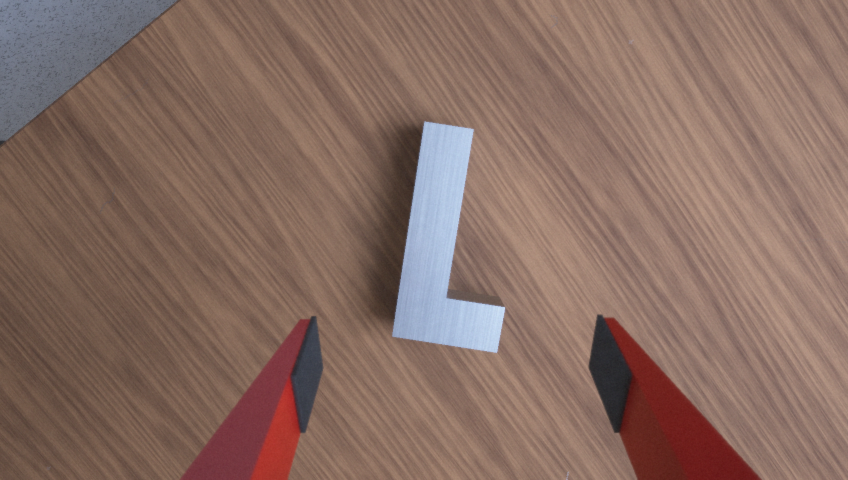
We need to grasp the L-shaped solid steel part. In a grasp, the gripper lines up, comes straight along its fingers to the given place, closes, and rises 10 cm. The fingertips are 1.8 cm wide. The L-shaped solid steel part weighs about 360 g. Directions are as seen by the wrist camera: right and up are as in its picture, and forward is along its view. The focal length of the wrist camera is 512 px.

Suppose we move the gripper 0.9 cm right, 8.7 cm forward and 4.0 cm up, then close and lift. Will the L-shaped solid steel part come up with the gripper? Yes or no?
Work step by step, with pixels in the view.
Open fingertips: (379, 212) and (546, 211)
Their height above the table: 0.9 cm
Way in: clear.
The fingers overlap it by 1.4 cm from their tips.
Width at the pads: 2.5 cm
Once gripped, the pads press on it head-on.
Weight: about 360 g
Center of mass: (440, 252)
The pads can hold that.
Answer: Yes

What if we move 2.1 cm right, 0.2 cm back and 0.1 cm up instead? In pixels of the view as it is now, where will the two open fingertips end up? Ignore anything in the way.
(396, 339) and (674, 338)

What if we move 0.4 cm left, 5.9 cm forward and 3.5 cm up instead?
(341, 220) and (531, 218)
